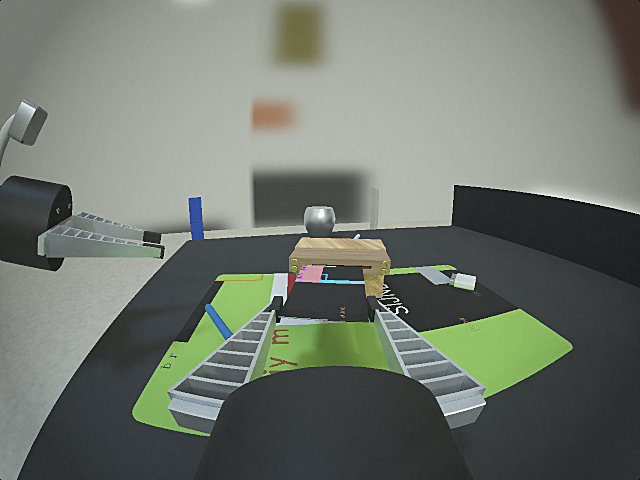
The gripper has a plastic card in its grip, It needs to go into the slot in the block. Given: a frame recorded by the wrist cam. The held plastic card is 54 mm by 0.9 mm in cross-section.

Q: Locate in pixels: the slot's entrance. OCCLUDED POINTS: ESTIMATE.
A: (341, 266)
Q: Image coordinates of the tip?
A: (332, 266)
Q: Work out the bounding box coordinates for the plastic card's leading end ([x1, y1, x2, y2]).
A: [304, 264, 360, 267]
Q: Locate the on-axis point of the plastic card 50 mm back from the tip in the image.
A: (328, 292)
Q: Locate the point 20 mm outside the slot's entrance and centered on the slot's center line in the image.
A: (341, 274)
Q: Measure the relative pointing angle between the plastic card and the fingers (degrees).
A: 7 degrees
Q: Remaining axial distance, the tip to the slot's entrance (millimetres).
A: Unclear from this far: roughly 0 to 21 mm. A closer look would settle it.
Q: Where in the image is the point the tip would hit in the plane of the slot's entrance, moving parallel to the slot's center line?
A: (333, 262)
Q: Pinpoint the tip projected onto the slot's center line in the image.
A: (341, 270)
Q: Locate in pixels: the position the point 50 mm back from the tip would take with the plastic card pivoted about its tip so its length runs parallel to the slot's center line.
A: (328, 289)
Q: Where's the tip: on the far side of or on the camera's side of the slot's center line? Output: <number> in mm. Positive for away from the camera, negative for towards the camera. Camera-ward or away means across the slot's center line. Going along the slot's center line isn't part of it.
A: -3.0
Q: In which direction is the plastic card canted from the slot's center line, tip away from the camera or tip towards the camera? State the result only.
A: Towards
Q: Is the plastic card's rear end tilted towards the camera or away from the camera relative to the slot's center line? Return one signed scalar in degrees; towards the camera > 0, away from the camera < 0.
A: -2
